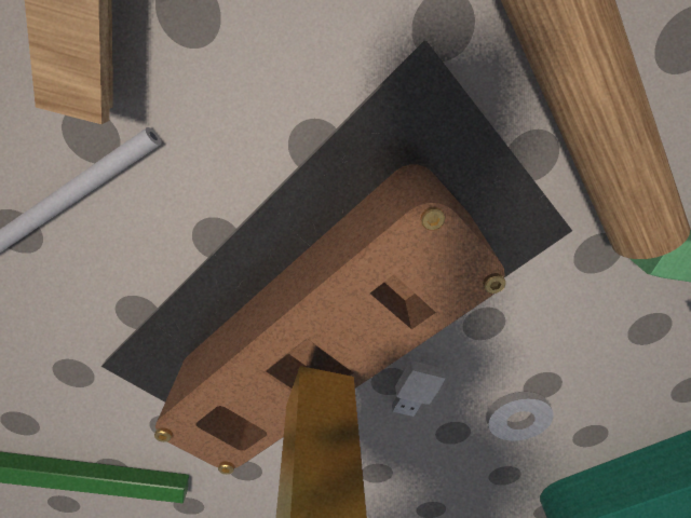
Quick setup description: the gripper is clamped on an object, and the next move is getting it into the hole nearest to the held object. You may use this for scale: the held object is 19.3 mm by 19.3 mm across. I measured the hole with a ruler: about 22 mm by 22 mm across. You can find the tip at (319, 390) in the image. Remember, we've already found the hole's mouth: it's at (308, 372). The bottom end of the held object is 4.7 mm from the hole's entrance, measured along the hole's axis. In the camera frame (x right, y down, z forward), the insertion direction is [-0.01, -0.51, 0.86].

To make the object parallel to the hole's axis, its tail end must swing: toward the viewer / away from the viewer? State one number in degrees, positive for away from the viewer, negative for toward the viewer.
2.4
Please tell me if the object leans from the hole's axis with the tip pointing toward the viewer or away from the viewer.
away
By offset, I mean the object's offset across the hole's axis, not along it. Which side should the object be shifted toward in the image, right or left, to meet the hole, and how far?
Left, 4.4 mm
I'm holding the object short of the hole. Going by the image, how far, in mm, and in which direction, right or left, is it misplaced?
4.4 mm, right
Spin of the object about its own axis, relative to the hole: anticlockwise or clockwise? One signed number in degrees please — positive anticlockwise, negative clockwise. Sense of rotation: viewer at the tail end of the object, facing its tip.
28.1
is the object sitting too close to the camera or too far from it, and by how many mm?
too far from the camera, 3.8 mm
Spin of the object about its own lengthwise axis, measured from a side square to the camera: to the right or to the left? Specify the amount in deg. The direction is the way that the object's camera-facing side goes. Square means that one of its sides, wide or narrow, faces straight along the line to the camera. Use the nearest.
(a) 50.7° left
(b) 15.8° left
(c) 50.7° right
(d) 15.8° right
d
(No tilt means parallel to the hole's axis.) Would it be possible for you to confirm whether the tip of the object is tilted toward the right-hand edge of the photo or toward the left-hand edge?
It is tilted toward the left-hand edge.
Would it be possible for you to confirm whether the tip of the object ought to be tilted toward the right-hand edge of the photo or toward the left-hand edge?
It ought to be tilted toward the right-hand edge.
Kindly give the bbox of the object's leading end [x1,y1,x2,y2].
[286, 365, 353, 414]
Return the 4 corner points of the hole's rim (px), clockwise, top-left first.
(265, 372), (307, 340), (351, 372), (309, 402)
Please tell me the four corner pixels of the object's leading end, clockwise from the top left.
(300, 365), (353, 376), (337, 414), (286, 404)
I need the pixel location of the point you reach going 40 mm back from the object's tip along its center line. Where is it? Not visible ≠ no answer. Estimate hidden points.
(318, 503)
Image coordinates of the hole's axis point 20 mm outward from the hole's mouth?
(304, 419)
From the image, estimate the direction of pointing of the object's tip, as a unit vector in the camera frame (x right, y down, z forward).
[-0.05, -0.48, 0.88]
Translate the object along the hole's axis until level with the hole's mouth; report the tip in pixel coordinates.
(320, 380)
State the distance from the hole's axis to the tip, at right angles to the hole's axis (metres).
0.0058 m
